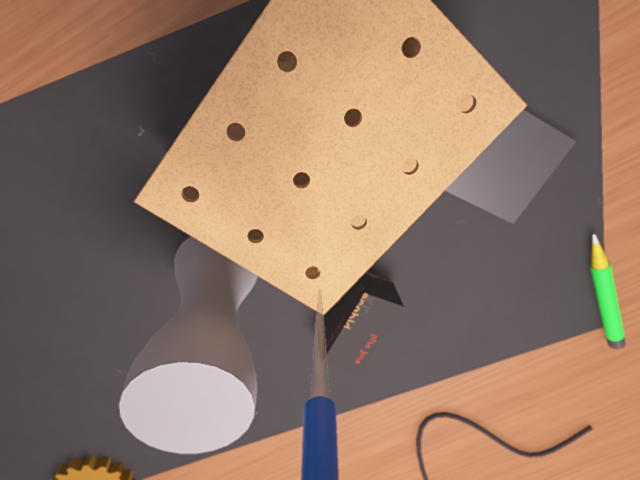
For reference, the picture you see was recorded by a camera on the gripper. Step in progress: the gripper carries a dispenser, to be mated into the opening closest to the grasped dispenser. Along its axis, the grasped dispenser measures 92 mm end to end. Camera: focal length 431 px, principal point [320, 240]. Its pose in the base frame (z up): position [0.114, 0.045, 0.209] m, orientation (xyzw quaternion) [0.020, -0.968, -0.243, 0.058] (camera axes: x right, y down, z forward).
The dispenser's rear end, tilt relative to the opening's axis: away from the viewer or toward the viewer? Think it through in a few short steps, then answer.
Leading end at [319, 289]
50 mm back along its center line: [319, 391]
If it were straight, that would be at [338, 392]
The difference has a component of 3.9 px toward the viewer
At about 2.53 px/mm, that's 3.9 / 2.53 = 1.5 mm
Its rear end leans asin(1.5 / 50) = 2° that way, so its leading end points away from the viewer
=> Toward
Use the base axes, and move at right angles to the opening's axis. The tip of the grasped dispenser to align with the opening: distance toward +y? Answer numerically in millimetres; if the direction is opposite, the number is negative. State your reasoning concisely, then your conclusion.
Move to the right ≈ -1.6 mm, along [-0.98, -0.20, 0.00]
Move away from the viewer ≈ 2.8 mm, along [-0.20, 0.98, 0.00]
y: -1.6 × -0.2 + 2.8 × 0.98 = 3.1 mm
=> 3.1
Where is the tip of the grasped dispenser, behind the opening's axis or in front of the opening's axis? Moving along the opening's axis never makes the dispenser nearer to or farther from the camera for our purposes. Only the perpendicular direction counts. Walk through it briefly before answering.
Leading end at [319, 289], opening at [312, 272]
Gap along the axis ≈ 16.7 mm
Pushed straight in, it lands at [315, 266]
Its miss has a component of 5.7 px toward the viewer
Scale that way ≈ 2.03 px/mm
Offset = 5.7 / 2.03 = 2.8 mm
=> In front
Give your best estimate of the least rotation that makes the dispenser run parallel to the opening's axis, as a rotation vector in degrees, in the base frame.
[-1, -6, 0]
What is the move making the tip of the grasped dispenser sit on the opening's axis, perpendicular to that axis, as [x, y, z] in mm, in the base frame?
[1.0, 3.1, 0.0]
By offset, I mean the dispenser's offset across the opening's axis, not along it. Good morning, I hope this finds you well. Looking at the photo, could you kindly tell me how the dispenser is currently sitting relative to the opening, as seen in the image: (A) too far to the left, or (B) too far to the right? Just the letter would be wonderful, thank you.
B
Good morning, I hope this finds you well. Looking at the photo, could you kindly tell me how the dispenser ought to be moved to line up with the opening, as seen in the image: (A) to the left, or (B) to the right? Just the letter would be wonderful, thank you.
A
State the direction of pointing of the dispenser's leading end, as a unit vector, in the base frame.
[-0.10, 0.01, -0.99]
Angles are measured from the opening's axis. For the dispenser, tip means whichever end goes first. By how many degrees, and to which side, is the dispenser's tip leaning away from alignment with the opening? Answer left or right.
6 degrees, right
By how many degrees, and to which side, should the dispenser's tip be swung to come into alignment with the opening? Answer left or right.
6 degrees, left
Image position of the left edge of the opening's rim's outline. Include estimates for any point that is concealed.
[305, 274]
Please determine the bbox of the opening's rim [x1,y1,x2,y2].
[305, 266, 320, 279]
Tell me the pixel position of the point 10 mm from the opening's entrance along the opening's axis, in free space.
[315, 286]
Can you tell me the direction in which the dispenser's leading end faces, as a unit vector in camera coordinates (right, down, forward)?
[0.00, -0.46, 0.89]
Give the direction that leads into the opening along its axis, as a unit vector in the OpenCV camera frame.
[-0.10, -0.47, 0.87]
